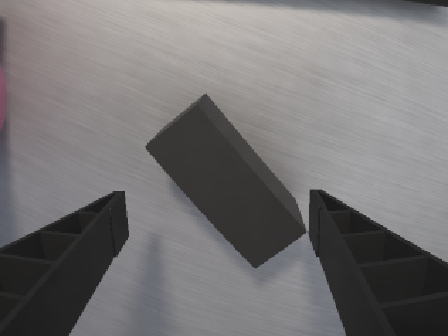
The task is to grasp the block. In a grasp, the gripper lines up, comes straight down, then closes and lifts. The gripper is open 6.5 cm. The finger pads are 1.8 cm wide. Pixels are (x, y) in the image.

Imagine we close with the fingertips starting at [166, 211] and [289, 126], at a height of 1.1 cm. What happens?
It's held firmly, and lifts cleanly.
